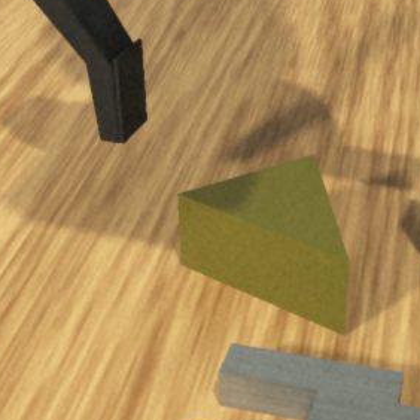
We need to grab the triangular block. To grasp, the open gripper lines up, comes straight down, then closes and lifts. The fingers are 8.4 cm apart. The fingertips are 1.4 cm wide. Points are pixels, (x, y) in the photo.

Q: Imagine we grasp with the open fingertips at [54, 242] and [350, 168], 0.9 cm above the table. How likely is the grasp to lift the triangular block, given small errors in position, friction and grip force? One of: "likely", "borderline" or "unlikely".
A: borderline
